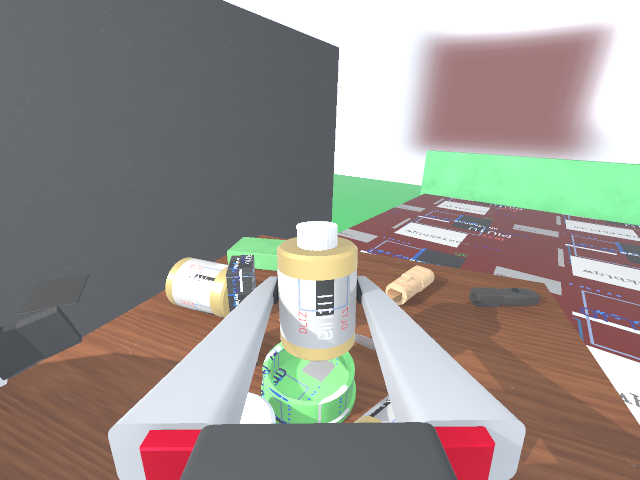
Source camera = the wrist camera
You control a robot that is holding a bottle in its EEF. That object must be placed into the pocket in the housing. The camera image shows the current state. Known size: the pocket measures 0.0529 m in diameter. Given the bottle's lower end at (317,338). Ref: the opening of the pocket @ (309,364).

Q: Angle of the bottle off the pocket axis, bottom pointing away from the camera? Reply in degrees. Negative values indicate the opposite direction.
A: -5.7
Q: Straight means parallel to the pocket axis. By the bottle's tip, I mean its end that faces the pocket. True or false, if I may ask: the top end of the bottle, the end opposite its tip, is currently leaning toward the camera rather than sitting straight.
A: False
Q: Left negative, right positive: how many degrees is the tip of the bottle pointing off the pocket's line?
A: 1.7°
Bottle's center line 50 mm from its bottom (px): (317,268)
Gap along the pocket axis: 2.17 cm
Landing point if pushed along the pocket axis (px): (316,364)
